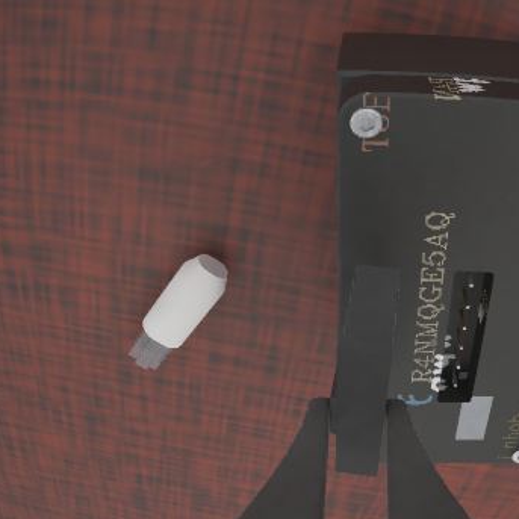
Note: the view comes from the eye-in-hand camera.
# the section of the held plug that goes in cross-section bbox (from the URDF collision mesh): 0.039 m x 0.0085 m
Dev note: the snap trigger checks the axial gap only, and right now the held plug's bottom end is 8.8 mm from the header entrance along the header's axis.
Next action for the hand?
Tilt the held plug's back end 8° to the right and 7° nearer to the camera, pivoting on its leading end. Move the held plug 19.6 mm to the right and 11.9 mm further from the camera. Then slide it straight in.
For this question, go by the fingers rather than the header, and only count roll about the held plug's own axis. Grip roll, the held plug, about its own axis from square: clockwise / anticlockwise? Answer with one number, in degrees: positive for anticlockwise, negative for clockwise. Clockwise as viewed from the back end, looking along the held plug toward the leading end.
-1
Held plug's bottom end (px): (373, 335)
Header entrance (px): (463, 342)
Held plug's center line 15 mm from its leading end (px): (364, 392)
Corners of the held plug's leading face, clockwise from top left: (356, 263), (401, 268), (386, 394), (350, 389)
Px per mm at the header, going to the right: 4.3
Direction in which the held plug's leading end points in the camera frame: [0.14, -0.78, 0.62]
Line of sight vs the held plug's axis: 48°
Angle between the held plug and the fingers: 11°
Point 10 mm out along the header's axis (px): (469, 372)
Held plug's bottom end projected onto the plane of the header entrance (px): (373, 310)
